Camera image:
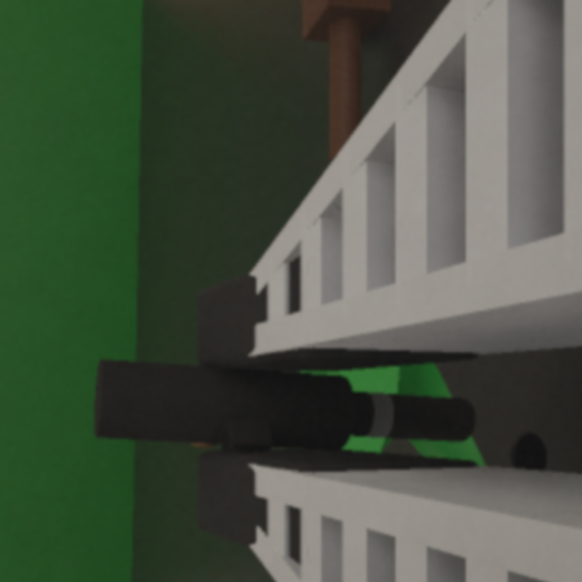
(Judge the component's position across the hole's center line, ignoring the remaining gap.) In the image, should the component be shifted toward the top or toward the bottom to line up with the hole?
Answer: Toward the bottom

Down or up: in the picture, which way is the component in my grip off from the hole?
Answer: up

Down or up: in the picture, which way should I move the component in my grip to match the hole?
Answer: down

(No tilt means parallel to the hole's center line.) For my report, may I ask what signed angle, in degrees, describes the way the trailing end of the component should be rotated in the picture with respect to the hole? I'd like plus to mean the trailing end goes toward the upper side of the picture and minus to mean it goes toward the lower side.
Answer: -3.1°
